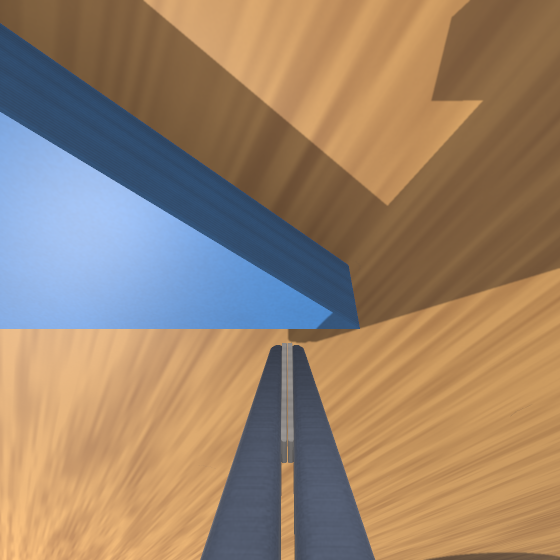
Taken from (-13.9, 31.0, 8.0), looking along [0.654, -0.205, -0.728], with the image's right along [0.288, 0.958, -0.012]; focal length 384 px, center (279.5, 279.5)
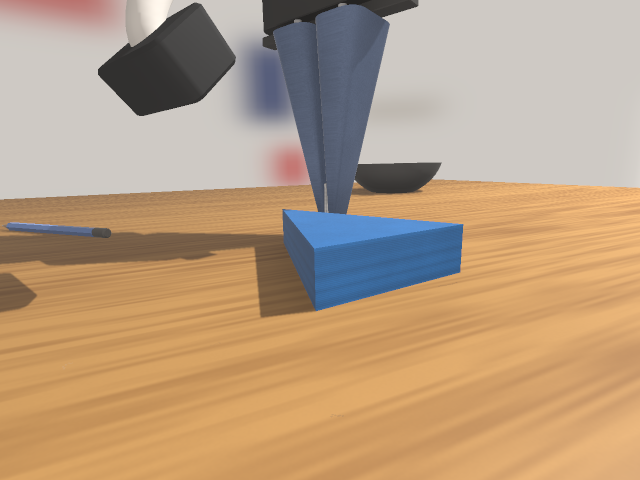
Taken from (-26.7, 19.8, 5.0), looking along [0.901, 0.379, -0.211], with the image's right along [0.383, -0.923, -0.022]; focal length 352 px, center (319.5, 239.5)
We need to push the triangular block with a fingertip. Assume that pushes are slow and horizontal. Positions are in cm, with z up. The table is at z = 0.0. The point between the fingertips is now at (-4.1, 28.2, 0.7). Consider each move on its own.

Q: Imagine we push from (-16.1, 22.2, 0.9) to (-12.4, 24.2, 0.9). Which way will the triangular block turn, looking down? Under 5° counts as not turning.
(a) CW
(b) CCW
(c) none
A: c

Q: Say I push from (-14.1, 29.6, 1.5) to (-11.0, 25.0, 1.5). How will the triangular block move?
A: It slides along with almost no turn.

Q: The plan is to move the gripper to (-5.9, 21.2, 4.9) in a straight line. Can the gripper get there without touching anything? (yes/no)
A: yes

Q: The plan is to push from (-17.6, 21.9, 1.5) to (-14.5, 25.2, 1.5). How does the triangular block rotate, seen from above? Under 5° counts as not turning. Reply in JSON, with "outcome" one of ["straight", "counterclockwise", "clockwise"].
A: {"outcome": "clockwise"}

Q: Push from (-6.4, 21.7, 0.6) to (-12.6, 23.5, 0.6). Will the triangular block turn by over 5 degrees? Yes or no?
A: Yes

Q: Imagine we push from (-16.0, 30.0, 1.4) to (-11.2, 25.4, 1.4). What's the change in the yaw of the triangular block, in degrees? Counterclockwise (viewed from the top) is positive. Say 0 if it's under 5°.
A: 0
